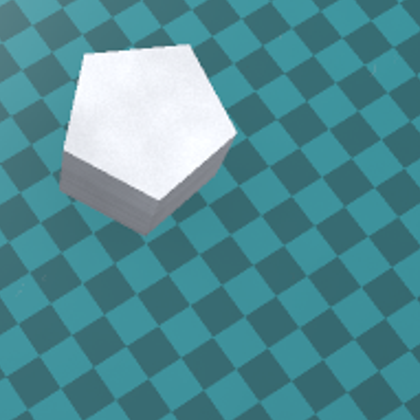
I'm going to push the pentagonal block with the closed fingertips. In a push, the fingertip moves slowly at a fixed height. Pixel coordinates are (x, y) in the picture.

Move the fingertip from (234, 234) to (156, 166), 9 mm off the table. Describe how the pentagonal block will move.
It slides along with almost no turn.
